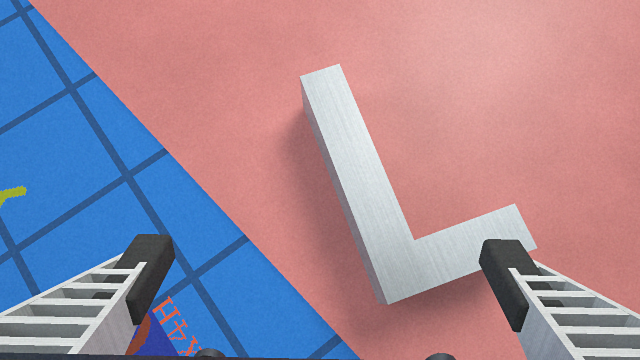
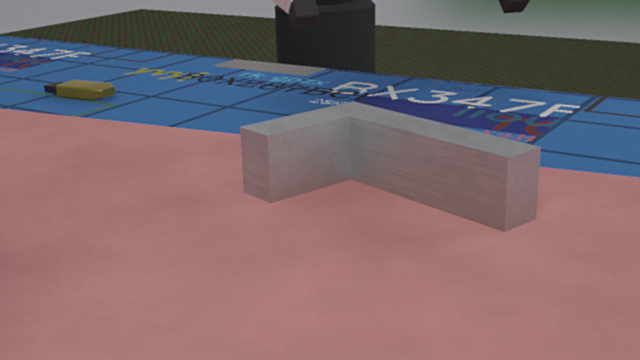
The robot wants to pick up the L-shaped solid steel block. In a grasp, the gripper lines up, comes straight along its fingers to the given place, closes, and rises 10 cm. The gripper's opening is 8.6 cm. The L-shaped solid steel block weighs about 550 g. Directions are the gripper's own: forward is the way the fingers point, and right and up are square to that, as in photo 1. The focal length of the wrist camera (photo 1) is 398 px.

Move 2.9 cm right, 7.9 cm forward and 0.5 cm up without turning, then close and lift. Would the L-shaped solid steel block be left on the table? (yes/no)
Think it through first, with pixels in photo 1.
Open fingertips: [296, 128] and [488, 130]
Their height above the table: 1.3 cm
Way in: clear.
The fingers overlap it by 2.3 cm from their tips.
Width at the pads: 1.8 cm
Once gripped, the pads press on it head-on.
Weight: about 550 g
Center of mass: [388, 201]
The pads can hold that.
Answer: no

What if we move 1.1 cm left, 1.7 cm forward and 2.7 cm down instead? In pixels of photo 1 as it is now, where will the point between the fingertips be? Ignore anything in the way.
[295, 278]

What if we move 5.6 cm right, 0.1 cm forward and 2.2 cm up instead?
[547, 181]

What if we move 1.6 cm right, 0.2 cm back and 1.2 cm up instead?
[387, 217]

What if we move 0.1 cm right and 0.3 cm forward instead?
[328, 242]

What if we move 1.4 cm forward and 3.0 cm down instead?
[325, 291]

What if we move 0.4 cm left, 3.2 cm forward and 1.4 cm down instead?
[316, 223]

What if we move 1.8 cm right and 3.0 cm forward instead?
[379, 195]
